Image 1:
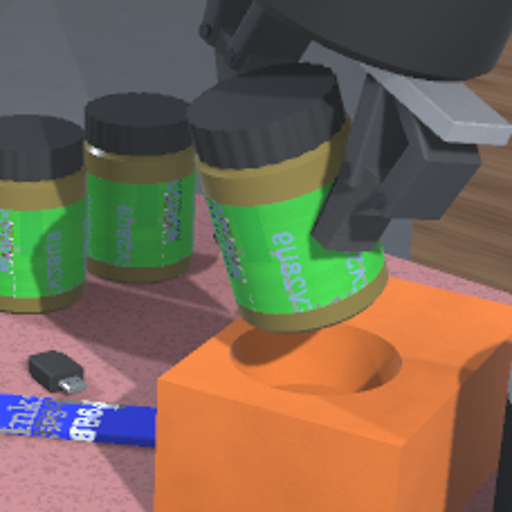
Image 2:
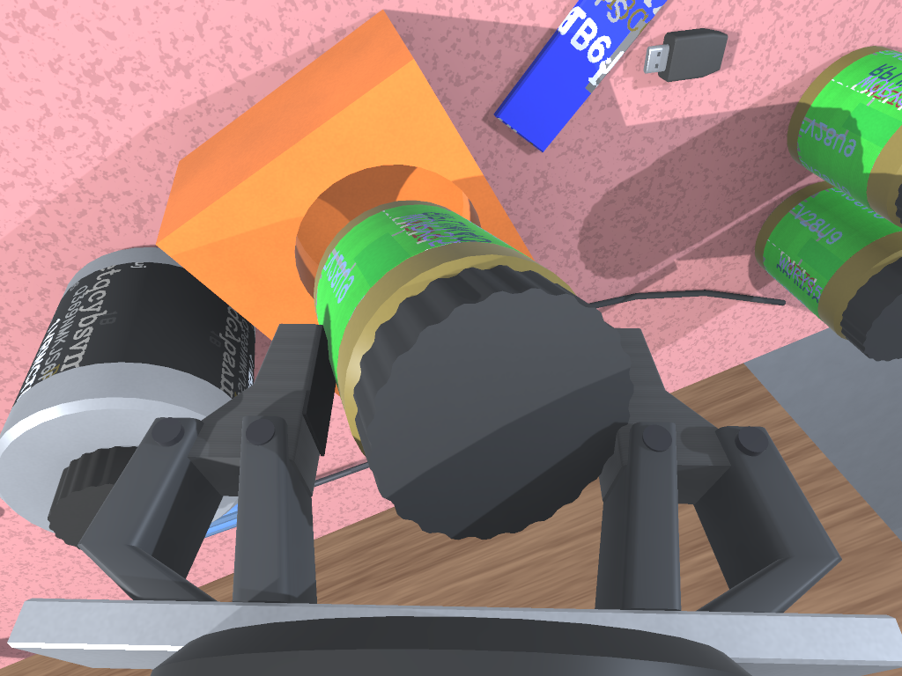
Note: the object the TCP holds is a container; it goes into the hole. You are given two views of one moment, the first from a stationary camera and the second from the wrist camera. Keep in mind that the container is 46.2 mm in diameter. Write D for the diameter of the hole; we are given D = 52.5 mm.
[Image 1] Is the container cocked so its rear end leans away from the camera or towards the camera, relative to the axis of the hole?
towards
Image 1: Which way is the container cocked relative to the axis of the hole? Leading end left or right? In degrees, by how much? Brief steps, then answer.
Leading end at (314, 296)
50 mm back along its center line: (274, 146)
If it were straight, that would be at (325, 136)
The difference has a component of 50.2 px left
At about 3.5 px/mm, that's 50.2 / 3.5 = 14.3 mm
Its rear end leans asin(14.3 / 50) = 17° that way, so its leading end points right
Final answer: right, 17°
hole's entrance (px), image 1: (315, 356)
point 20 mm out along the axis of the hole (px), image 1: (319, 296)
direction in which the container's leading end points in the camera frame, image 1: [0.27, 0.84, 0.48]
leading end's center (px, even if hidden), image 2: (406, 291)
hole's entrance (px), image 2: (391, 254)
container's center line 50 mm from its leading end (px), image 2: (473, 378)
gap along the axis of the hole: 20.0 mm
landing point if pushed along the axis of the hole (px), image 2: (394, 249)
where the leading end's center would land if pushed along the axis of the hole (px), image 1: (310, 356)
